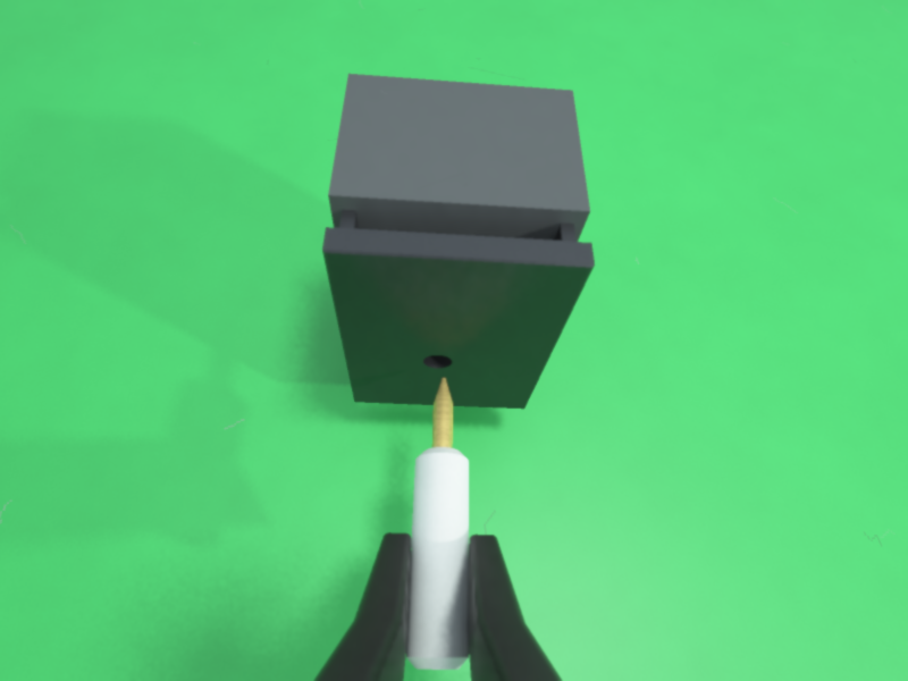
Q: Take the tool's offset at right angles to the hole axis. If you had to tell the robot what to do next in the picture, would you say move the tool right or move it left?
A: I'd say move it left.
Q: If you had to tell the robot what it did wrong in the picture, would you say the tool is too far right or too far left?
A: I'd say it's too far right.
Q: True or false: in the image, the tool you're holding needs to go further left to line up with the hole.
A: True
